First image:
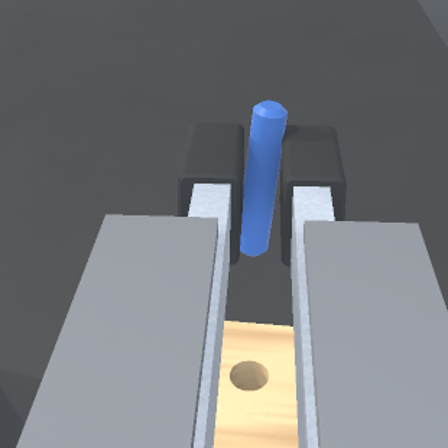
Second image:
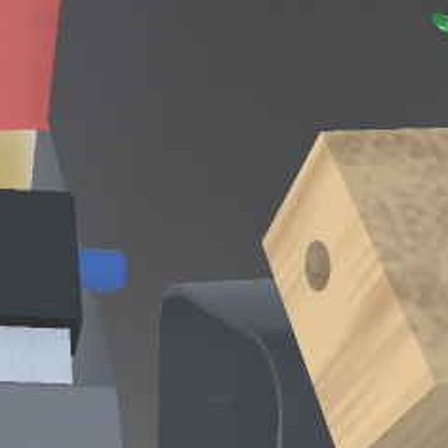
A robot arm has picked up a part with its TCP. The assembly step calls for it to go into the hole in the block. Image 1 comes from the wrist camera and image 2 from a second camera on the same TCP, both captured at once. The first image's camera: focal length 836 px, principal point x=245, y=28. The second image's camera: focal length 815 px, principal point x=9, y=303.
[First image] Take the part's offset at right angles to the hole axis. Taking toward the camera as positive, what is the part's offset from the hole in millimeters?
-0.8 mm
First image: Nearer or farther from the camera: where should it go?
nearer
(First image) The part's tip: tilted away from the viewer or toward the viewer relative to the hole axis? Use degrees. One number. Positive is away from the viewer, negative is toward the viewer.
-3
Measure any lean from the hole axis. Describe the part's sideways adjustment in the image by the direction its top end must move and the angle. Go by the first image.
Left, 6°
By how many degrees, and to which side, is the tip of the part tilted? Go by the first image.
6° to the left
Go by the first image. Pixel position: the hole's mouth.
x=249, y=375
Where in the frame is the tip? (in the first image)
x=251, y=250
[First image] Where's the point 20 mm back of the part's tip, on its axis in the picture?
x=264, y=156
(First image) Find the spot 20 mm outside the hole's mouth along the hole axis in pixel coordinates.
x=250, y=297
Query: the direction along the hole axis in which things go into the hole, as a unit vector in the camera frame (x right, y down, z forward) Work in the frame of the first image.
[-0.01, 0.92, 0.39]
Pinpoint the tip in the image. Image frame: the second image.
x=123, y=271
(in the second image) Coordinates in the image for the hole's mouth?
x=317, y=265
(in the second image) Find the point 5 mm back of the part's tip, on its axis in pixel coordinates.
x=91, y=269
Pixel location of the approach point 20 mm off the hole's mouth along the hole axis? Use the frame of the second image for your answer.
x=192, y=272
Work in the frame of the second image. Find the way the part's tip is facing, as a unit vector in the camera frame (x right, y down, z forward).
[0.98, 0.06, 0.17]
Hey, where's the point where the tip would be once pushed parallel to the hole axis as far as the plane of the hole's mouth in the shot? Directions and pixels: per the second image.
x=315, y=262
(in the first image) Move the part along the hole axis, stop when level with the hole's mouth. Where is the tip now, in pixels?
x=249, y=372
